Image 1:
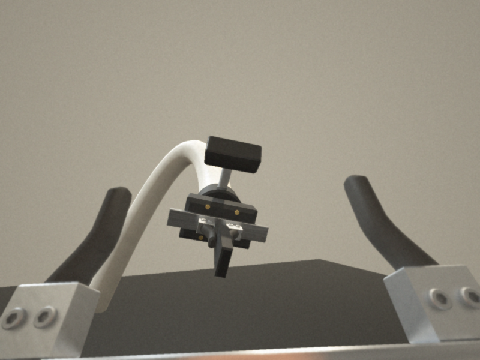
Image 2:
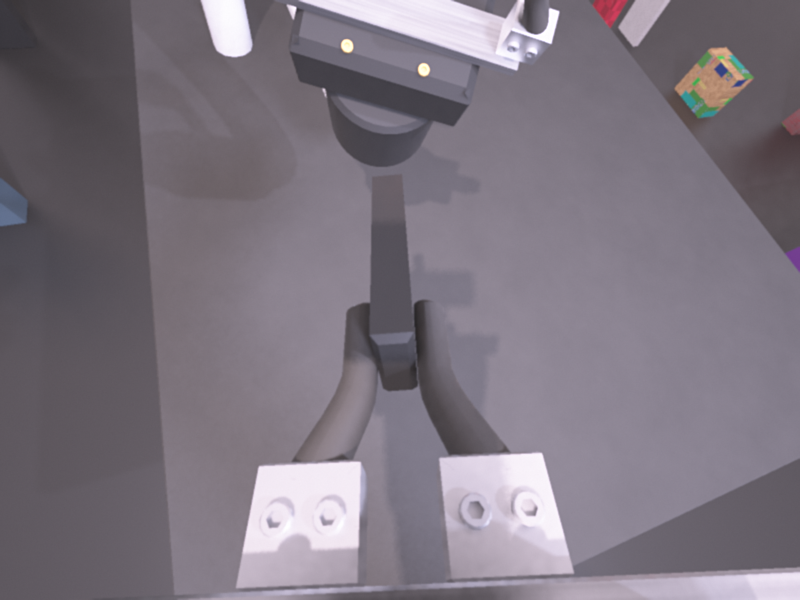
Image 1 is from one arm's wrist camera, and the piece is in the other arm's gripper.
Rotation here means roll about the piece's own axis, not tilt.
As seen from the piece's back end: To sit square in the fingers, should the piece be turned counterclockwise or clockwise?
Clockwise
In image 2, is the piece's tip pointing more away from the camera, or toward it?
Away
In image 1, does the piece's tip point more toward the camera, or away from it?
Toward
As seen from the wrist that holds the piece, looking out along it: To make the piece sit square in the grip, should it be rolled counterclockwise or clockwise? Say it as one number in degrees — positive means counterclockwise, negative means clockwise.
-2
